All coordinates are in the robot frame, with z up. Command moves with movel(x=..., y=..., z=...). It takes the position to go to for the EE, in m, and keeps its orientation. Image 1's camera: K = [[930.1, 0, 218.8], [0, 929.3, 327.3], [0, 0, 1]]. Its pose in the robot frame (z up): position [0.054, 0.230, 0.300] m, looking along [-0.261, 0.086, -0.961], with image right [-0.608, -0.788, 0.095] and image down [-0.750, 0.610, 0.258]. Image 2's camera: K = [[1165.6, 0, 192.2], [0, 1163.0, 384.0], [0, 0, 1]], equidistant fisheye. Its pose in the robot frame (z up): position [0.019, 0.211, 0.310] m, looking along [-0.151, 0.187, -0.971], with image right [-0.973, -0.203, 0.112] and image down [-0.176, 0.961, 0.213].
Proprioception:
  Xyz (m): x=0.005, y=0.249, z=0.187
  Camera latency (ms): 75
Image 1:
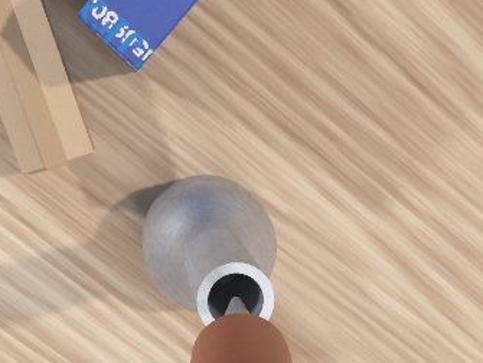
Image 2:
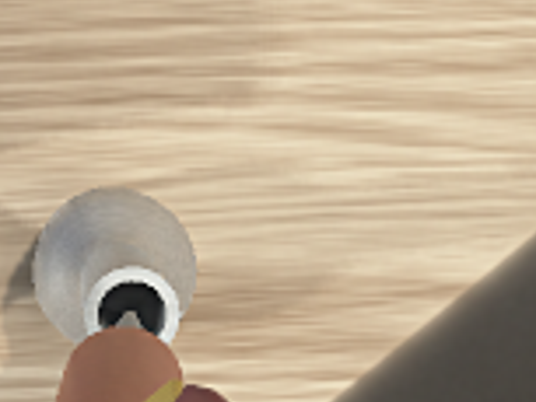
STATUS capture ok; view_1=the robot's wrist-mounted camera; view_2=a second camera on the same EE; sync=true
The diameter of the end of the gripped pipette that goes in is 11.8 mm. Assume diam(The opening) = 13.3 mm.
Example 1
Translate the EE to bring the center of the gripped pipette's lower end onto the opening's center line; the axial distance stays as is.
movel(x=0.004, y=0.249, z=0.187)
